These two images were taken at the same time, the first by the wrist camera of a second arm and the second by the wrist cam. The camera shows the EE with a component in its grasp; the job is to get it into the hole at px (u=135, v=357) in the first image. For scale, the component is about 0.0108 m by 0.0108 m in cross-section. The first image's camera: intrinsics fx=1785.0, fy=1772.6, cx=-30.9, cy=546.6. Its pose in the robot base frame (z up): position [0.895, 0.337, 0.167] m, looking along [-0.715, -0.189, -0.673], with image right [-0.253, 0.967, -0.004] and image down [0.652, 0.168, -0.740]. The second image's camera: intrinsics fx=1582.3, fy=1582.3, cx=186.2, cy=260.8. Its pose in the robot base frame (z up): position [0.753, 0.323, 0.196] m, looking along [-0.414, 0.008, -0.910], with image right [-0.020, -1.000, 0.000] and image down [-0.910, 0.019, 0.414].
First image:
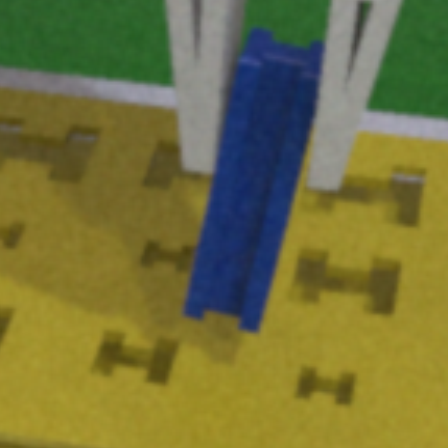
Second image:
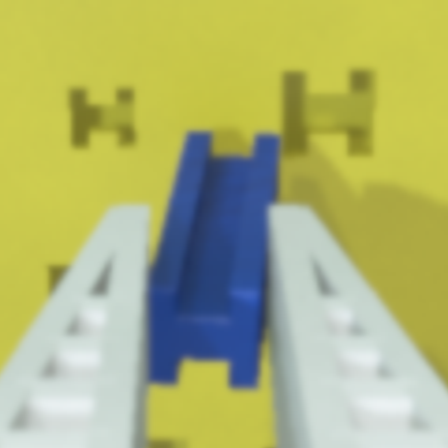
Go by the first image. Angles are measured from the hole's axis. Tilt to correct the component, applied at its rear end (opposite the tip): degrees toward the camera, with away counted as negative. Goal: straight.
2°
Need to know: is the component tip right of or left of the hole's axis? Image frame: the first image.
right
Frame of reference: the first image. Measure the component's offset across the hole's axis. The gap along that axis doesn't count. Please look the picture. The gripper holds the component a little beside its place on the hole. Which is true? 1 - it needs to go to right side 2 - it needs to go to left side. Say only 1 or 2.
2
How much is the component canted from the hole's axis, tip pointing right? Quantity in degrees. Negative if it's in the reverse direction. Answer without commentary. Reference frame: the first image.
-6
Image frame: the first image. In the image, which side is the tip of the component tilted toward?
Left
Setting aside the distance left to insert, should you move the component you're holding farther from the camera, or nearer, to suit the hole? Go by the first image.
Nearer
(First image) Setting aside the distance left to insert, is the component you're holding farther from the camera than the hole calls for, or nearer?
Farther
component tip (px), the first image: x=225, y=306
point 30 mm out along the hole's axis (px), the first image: x=148, y=171
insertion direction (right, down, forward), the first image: [0.00, 0.74, 0.67]
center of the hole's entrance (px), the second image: x=328, y=113
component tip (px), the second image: x=233, y=173
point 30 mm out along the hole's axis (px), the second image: x=351, y=210
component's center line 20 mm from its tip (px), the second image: x=219, y=252
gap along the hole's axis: 7.7 mm
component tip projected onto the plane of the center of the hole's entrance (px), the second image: x=231, y=150
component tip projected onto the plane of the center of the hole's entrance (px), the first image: x=220, y=351
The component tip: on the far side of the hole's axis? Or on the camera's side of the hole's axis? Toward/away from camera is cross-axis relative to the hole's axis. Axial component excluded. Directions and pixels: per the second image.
far side
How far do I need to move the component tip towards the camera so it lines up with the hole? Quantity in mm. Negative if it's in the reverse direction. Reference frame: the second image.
2.7
